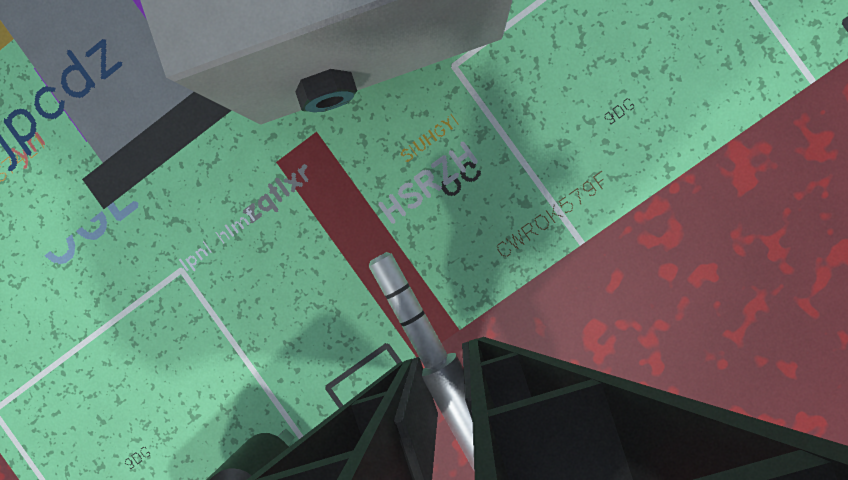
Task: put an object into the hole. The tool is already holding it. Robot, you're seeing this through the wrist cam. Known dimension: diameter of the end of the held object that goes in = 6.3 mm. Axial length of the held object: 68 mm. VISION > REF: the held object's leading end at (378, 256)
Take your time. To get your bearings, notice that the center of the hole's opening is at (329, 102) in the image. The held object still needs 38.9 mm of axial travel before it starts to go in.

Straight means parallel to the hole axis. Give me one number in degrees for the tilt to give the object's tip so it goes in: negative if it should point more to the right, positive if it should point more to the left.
-11°
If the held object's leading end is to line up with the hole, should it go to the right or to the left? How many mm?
right, 0.6 mm
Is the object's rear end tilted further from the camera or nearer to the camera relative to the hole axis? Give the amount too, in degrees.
0°
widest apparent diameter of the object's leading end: 18 px
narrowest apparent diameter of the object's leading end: 0 px
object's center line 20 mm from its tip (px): (418, 328)
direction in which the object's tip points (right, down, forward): [-0.48, -0.88, -0.03]
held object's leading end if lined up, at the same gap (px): (380, 255)
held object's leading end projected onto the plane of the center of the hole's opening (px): (327, 103)
